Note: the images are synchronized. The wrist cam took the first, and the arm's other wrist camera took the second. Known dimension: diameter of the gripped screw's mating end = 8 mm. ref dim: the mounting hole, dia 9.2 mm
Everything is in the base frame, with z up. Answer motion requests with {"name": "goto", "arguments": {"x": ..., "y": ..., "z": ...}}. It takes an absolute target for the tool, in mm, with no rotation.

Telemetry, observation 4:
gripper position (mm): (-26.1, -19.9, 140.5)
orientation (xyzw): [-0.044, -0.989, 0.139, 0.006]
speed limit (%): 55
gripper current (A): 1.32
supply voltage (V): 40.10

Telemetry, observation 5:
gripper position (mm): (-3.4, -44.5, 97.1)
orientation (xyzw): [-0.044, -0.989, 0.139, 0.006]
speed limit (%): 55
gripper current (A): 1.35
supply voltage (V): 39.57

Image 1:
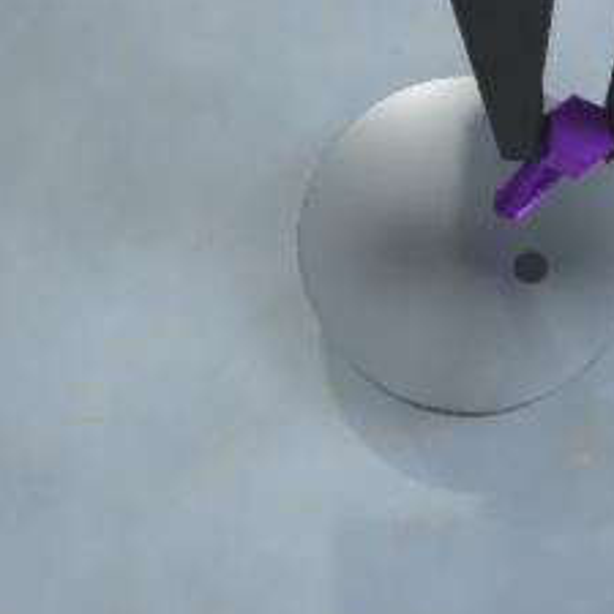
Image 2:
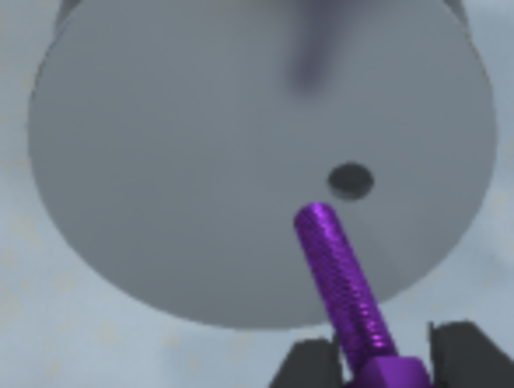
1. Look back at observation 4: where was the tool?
(-26.1, -19.9, 140.5)
